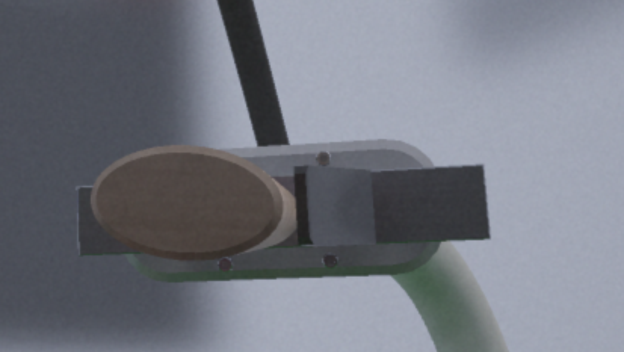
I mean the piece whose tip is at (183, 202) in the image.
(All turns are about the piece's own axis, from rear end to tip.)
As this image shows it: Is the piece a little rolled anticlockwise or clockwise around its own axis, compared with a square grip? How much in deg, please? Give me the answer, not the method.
Clockwise, 6°
